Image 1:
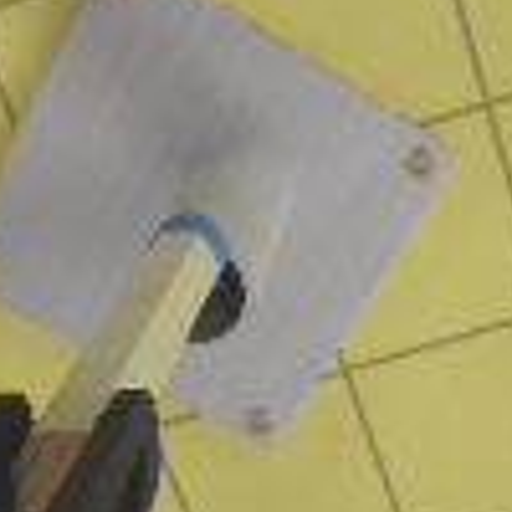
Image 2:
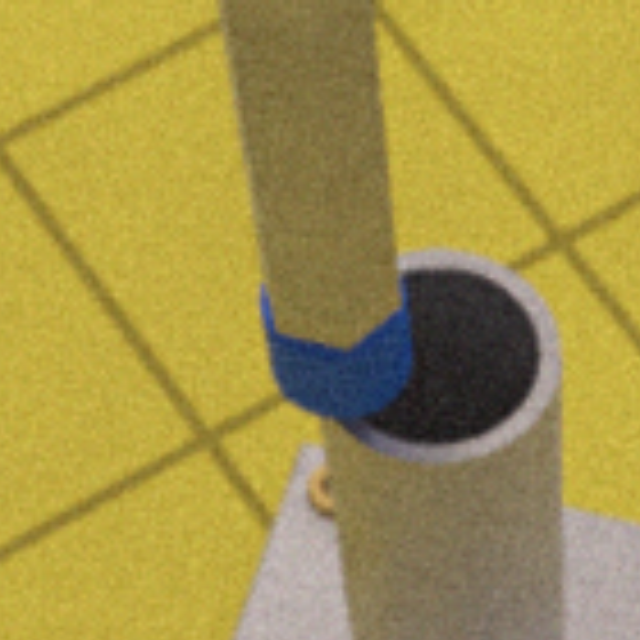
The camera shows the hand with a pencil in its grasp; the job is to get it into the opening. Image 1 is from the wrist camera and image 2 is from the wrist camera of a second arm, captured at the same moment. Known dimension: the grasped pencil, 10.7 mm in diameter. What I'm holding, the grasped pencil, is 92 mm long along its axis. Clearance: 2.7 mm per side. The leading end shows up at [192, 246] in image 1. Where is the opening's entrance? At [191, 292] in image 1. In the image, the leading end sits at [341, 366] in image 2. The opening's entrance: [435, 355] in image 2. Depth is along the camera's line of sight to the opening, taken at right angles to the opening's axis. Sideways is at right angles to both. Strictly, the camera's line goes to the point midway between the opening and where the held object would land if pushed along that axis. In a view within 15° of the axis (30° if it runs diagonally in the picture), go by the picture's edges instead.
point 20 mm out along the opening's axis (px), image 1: [167, 339]
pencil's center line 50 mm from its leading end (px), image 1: [121, 372]
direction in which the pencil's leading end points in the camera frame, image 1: [-0.02, -0.43, 0.90]
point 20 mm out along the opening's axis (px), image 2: [421, 176]
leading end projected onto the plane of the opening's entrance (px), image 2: [342, 369]
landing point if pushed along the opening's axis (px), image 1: [192, 246]
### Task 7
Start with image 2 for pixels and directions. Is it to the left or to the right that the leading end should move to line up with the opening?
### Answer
right
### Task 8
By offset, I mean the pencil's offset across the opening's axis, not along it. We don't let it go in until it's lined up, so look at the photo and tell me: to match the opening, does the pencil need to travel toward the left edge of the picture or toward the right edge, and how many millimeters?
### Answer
Toward the right edge, 7.2 mm
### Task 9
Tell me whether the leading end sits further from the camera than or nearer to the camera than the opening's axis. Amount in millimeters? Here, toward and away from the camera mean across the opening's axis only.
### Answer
nearer, 0.5 mm
